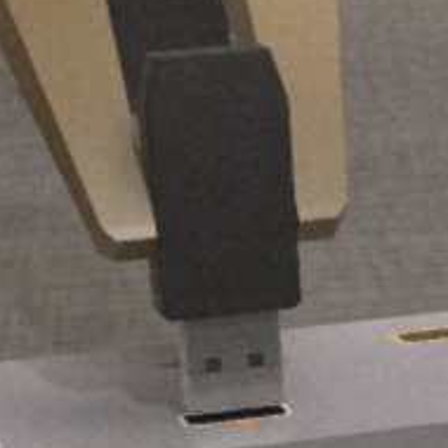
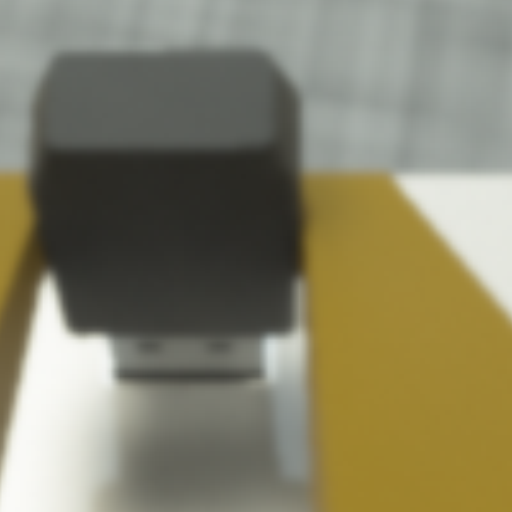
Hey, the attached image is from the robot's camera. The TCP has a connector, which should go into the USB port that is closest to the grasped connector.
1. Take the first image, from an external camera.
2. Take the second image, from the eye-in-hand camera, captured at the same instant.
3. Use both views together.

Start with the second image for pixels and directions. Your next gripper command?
It's lined up and straight, so guide it straight in.
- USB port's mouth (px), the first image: (235, 415)
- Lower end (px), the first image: (234, 403)
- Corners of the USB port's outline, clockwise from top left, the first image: (181, 416), (279, 404), (289, 414), (189, 426)
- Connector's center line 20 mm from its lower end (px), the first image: (222, 243)
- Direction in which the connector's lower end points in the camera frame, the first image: [0.04, 0.95, 0.32]
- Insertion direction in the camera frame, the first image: [0.04, 0.95, 0.32]
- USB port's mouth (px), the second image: (188, 349)
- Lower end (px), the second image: (187, 343)
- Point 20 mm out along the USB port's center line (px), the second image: (177, 252)
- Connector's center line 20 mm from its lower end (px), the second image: (176, 245)
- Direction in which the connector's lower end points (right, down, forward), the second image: [0.01, 0.60, 0.80]
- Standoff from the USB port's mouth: 1 mm
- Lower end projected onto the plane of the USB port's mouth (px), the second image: (188, 349)
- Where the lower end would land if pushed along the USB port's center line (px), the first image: (235, 415)
